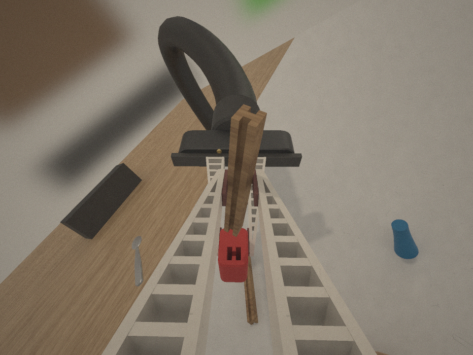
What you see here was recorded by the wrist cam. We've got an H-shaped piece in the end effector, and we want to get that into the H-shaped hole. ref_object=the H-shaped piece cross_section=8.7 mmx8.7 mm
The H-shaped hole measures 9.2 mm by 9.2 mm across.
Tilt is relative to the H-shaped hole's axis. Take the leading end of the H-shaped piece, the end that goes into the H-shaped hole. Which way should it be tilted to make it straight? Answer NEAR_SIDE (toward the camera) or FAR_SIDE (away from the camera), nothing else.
NEAR_SIDE
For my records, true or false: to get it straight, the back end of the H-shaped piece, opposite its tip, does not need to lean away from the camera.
False
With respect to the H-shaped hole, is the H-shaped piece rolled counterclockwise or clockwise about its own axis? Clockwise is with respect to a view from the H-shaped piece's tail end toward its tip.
clockwise
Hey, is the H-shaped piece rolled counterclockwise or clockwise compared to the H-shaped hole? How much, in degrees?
clockwise, 27 degrees
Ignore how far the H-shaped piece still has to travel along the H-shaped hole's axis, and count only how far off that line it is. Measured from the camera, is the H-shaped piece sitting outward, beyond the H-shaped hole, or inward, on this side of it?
Outward
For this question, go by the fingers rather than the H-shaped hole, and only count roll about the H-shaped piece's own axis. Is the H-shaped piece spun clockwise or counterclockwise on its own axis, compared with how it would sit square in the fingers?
clockwise
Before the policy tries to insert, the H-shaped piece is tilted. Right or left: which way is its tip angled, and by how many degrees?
Left, 4 degrees
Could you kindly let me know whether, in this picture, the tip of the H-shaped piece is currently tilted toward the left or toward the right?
The tip is tilted toward the left.
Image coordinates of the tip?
(233, 227)
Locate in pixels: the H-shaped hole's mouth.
(233, 253)
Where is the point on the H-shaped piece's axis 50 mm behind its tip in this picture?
(240, 178)
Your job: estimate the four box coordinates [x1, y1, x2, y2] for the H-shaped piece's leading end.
[223, 219, 242, 236]
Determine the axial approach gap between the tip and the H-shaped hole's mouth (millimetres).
21.7 mm
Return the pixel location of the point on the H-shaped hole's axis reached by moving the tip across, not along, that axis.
(233, 236)
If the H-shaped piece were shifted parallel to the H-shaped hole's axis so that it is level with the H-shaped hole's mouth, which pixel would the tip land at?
(234, 245)
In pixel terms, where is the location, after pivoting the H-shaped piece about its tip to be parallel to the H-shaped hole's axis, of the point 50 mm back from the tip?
(231, 168)
